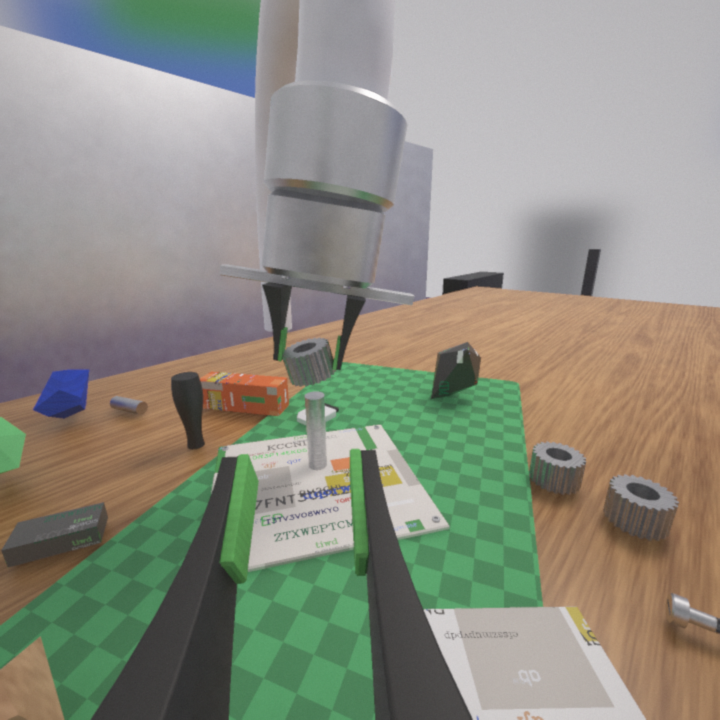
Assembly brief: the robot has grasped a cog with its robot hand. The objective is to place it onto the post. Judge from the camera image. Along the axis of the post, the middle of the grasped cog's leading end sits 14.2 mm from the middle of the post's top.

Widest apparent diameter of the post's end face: 20 px
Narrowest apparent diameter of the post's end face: 8 px

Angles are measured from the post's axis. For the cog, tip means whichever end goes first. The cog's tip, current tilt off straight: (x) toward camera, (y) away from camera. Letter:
y

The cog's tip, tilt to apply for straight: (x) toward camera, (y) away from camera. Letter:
x
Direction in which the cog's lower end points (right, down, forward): [0.24, 0.89, 0.38]

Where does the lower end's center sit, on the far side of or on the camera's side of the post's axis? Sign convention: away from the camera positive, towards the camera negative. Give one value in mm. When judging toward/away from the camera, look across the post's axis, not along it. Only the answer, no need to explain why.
0.0
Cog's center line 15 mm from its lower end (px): [306, 353]
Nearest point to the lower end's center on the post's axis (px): [313, 374]
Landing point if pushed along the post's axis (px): [314, 395]
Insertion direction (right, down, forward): [0.01, 0.95, 0.32]

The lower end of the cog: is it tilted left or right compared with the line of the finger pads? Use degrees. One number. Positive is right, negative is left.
23
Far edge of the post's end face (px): [314, 391]
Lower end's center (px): [313, 374]
